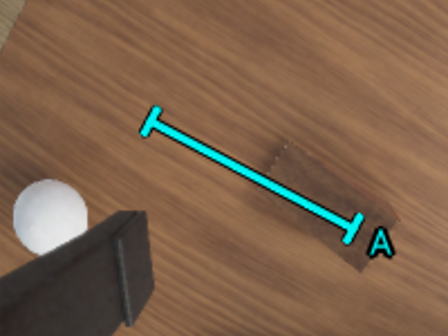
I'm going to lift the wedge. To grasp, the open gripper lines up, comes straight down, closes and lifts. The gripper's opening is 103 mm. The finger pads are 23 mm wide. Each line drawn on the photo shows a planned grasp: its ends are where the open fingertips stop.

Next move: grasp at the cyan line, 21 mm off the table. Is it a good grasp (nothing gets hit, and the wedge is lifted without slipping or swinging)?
No
